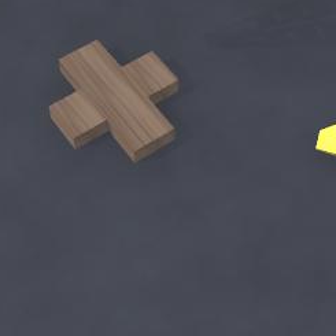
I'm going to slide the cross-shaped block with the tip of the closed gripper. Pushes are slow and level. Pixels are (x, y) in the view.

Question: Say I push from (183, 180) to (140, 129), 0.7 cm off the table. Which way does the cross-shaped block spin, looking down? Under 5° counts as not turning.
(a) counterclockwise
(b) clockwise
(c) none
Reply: c
